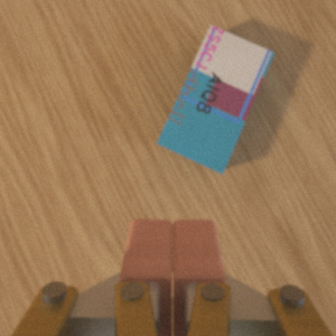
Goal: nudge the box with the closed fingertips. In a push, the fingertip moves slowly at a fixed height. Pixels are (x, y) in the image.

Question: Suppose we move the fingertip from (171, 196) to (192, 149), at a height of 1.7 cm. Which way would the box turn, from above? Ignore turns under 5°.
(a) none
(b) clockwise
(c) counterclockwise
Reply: a
